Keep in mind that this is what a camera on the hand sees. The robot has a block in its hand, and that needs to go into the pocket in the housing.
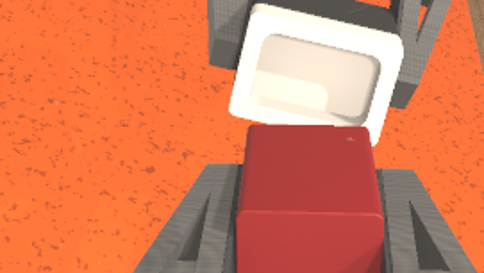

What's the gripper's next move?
Roll the block 13° clockwise, as seen from its rear end. Move the block 1.7 mm right and 4.9 mm to the near side. Then guide it straight in.
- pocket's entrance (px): [315, 80]
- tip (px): [307, 158]
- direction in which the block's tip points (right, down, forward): [0.06, -0.33, 0.94]
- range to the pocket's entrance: 19.2 cm
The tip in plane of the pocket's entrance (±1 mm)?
no
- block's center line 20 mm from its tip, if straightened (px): [308, 213]
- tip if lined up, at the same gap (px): [317, 130]
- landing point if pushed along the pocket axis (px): [306, 105]
